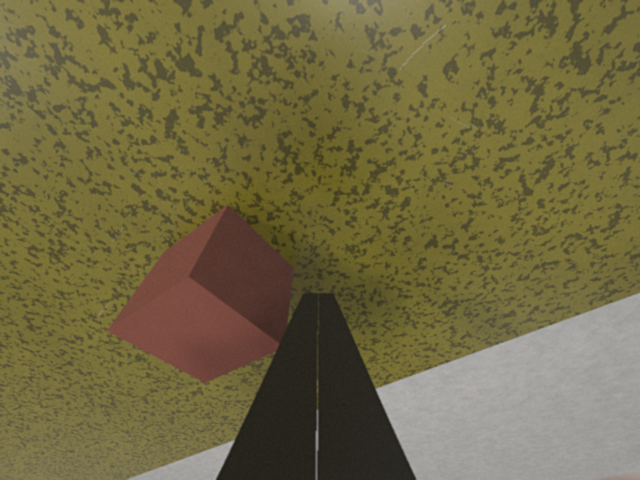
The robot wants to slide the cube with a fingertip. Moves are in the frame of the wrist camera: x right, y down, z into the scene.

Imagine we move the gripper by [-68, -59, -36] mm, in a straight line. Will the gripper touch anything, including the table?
No.

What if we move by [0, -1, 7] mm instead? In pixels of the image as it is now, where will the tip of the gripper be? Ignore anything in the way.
[318, 291]

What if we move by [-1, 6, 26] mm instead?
[316, 299]

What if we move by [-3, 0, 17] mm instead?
[312, 289]

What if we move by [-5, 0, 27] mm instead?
[308, 285]

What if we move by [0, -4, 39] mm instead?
[318, 275]

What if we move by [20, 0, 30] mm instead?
[359, 284]
